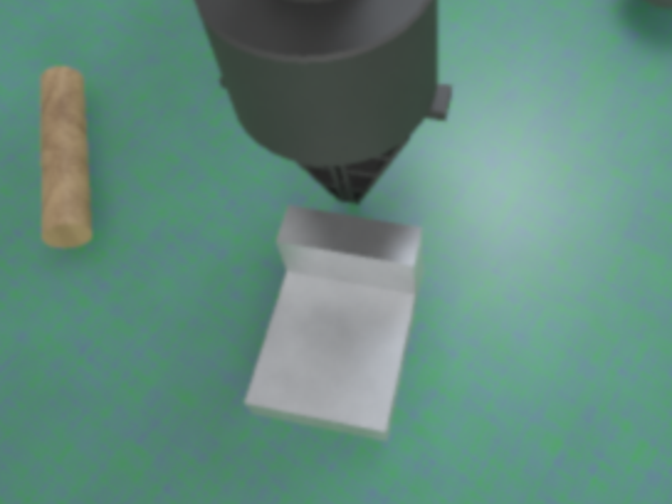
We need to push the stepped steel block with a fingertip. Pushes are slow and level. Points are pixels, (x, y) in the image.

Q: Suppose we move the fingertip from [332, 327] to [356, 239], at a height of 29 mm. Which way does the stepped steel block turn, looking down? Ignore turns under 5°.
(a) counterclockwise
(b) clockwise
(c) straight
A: c
